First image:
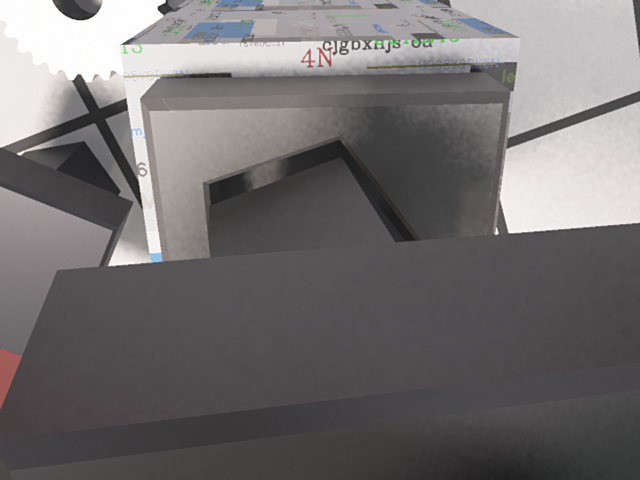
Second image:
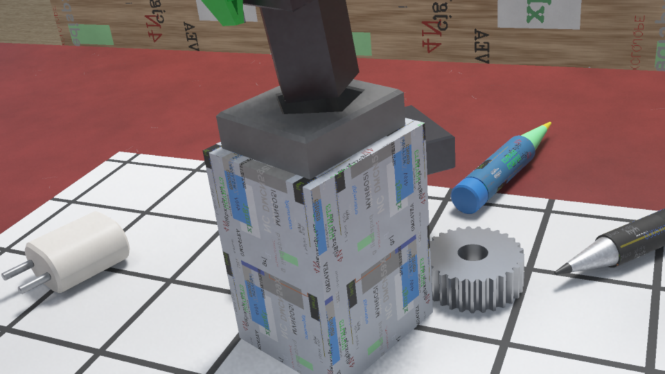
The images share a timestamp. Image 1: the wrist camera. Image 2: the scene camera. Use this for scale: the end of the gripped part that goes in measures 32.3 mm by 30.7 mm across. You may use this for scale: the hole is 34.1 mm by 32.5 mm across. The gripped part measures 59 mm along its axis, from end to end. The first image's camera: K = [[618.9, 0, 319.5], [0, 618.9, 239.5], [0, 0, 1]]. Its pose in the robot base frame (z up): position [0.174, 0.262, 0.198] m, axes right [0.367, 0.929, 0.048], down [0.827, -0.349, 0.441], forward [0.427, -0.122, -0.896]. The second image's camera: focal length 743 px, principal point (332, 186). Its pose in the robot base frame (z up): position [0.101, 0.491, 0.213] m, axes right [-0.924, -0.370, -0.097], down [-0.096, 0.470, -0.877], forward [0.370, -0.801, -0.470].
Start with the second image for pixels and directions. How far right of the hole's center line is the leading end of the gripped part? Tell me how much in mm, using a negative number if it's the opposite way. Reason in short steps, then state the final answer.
Tip at (316, 83), hole at (317, 97)
Gap along the axis ≈ 5.7 mm
Pushed straight in, it lands at (318, 97)
Its miss has a component of 0.6 px right
Scale that way ≈ 2.59 px/mm
Offset = 0.6 / 2.59 = 0.2 mm
Answer: 0.2

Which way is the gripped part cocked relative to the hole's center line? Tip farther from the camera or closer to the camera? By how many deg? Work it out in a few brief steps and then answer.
Tip at (316, 83)
30 mm back along its center line: (299, 8)
If it were straight, that would be at (307, 5)
The difference has a component of 1.7 px closer to the camera
At about 0.7 px/mm, that's 1.7 / 0.7 = 2.4 mm
Its tail end leans asin(2.4 / 30) = 5° that way, so its tip points farther from the camera
Answer: Farther, 5 degrees

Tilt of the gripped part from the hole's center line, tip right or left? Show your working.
Tip at (316, 83)
30 mm back along its center line: (299, 8)
If it were straight, that would be at (307, 5)
The difference has a component of 8.3 px left
At about 2.76 px/mm, that's 8.3 / 2.76 = 3.0 mm
Its tail end leans asin(3.0 / 30) = 6° that way, so its tip points right
Answer: Right
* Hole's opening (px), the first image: (305, 244)
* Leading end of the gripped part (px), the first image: (305, 260)
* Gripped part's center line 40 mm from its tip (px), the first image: (370, 459)
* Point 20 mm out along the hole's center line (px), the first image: (309, 313)
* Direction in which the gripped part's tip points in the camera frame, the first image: [-0.18, -0.44, 0.88]
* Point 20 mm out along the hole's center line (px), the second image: (312, 47)
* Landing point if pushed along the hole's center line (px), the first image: (304, 243)
